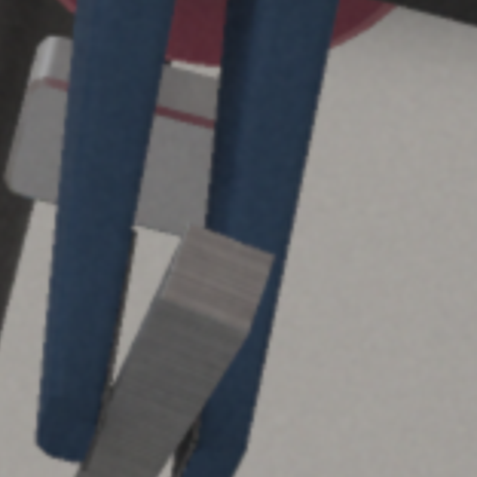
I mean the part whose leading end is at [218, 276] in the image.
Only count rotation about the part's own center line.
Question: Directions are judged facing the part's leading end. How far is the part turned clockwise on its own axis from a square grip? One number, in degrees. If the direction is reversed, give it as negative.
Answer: +8
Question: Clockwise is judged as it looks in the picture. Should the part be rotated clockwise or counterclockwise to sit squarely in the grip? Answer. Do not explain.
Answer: counterclockwise
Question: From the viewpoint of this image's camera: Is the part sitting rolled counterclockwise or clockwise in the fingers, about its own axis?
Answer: clockwise
